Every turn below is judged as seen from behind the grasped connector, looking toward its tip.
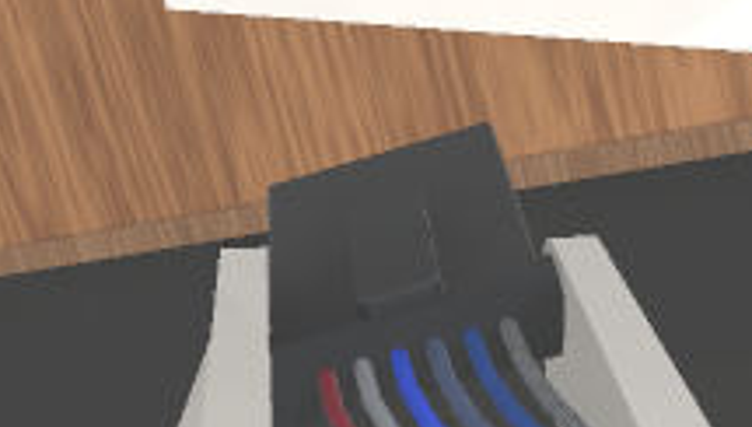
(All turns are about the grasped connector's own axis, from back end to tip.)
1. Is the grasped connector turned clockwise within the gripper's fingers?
no
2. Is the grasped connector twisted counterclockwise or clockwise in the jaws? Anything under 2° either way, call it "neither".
counterclockwise
